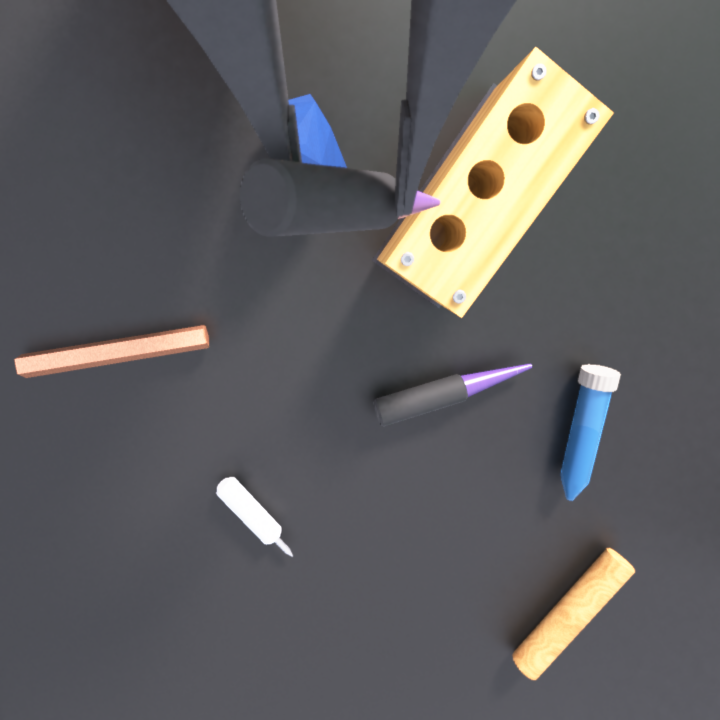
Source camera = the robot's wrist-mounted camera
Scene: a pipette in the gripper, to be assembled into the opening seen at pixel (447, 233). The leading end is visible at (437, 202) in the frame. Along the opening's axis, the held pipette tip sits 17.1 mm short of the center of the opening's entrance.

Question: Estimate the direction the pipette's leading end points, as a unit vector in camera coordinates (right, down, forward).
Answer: [0.53, -0.25, 0.81]
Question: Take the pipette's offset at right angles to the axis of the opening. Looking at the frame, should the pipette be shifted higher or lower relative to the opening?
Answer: Lower
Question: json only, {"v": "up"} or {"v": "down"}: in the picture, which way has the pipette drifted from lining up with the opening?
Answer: {"v": "up"}
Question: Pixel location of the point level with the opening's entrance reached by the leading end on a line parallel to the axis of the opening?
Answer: (428, 206)
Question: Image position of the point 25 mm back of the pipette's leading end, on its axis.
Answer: (400, 201)
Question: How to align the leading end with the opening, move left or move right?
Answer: Right
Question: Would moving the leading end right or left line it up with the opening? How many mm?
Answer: 7 mm right
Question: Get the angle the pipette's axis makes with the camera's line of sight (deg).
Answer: 23
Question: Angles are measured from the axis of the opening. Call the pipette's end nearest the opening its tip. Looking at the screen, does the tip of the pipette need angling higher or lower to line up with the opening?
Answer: Lower
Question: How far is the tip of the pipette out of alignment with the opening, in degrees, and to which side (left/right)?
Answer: 34 degrees, right
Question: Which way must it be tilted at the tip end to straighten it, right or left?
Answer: left
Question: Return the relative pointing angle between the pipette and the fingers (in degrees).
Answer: 54
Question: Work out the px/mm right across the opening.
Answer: 2.8
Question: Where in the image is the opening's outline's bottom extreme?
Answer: (447, 252)
